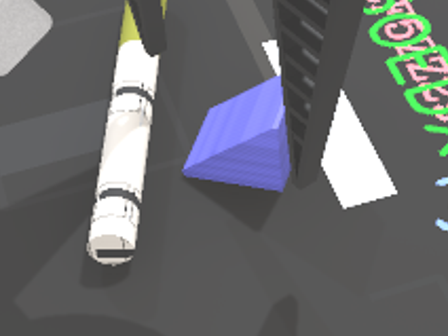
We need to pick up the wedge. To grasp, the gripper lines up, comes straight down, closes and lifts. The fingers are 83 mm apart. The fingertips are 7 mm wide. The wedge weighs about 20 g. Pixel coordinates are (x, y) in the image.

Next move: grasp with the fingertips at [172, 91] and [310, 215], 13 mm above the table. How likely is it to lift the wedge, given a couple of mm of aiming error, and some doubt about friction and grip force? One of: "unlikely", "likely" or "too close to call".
unlikely
